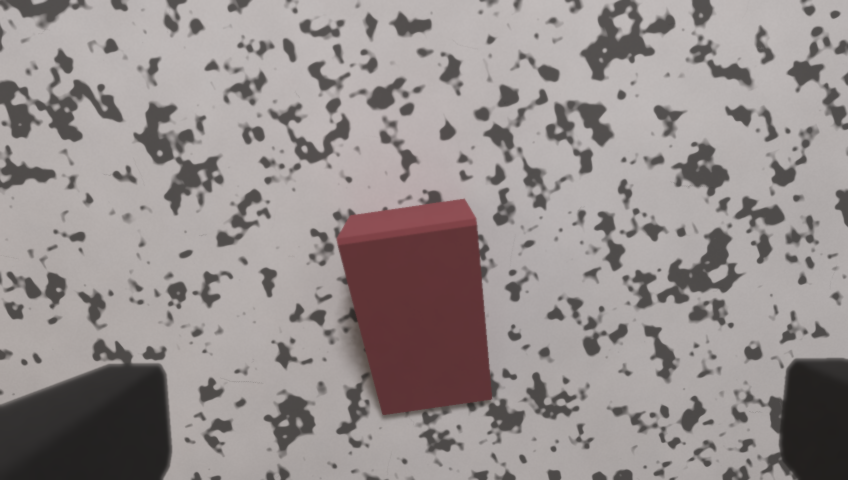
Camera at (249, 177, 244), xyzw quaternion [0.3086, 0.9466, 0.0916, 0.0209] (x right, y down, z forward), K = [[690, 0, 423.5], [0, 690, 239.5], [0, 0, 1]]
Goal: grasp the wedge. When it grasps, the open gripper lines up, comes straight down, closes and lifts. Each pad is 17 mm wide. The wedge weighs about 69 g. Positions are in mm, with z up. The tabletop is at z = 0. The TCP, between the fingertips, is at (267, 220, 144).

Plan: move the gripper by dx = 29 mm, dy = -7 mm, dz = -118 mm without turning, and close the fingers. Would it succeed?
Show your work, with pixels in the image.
Open fingertips: (210, 288) and (503, 286)
Their height above the table: 25 mm
Way in: clear.
The fingers overlap it by 14 mm from their tips.
Width at the pads: 42 mm
Once gripped, the pads press on it head-on.
Weight: about 69 g
Center of mass: (418, 290), 4 mm horizontally from the middle of where it's gripped
The pads can hold that.
Answer: Yes.

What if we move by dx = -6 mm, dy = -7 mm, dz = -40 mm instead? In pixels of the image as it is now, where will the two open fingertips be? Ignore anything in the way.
(235, 286) and (688, 284)

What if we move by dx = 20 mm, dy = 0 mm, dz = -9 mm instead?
(93, 457) and (653, 451)

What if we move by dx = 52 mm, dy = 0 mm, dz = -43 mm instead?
(54, 460) and (481, 455)

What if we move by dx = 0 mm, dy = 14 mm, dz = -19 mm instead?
(255, 426) and (766, 421)
